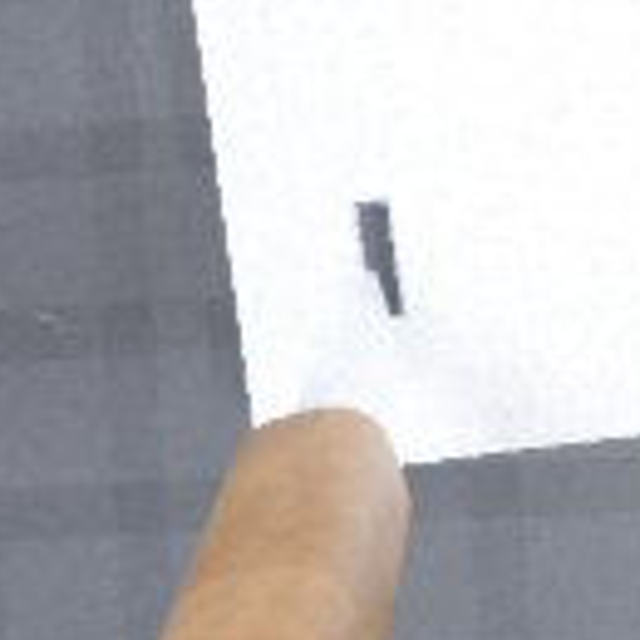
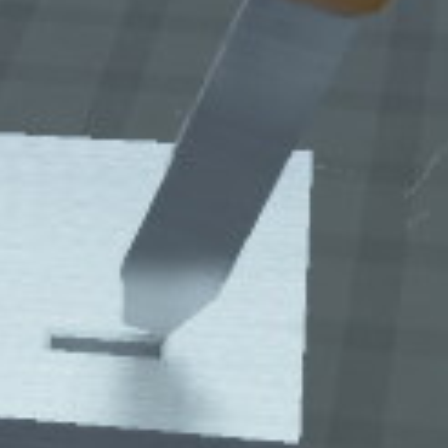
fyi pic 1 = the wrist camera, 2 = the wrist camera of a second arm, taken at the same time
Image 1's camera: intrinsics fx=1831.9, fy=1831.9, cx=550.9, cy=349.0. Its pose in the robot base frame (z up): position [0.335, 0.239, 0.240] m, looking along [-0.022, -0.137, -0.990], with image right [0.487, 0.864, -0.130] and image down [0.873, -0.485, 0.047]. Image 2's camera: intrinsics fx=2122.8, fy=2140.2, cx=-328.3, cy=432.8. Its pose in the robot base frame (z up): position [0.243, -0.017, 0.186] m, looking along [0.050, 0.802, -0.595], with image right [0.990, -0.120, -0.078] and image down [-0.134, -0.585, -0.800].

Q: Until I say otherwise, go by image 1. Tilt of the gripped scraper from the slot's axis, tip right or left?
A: Left

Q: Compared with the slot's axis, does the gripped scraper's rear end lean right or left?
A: Right
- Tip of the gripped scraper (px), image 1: (378, 298)
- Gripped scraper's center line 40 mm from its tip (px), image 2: (282, 47)
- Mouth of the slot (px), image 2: (105, 342)
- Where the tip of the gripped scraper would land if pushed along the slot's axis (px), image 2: (142, 345)
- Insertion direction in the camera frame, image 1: [0.13, -0.05, 0.99]
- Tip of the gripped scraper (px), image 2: (143, 328)
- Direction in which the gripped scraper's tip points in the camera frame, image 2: [-0.27, 0.76, 0.59]
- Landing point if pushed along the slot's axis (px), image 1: (383, 297)
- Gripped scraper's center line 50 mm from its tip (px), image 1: (322, 489)
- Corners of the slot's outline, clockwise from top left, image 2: (52, 329), (163, 338), (161, 355), (48, 346)

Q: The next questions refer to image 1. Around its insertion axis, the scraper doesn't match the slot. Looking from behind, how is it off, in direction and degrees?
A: Counter-clockwise by 5°

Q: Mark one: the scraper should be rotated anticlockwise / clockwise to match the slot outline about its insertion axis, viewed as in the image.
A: clockwise

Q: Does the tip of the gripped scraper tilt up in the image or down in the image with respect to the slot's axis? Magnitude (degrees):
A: Up, 19°
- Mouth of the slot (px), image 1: (377, 259)
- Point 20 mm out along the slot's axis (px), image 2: (113, 204)

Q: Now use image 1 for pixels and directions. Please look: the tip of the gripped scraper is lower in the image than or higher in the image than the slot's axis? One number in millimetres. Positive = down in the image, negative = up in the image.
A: 4.4

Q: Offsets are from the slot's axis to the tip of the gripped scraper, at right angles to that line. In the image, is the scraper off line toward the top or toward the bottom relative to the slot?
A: Toward the bottom

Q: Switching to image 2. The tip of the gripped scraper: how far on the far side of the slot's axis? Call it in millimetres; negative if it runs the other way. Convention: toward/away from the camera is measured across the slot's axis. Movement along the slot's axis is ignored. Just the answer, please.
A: -0.2
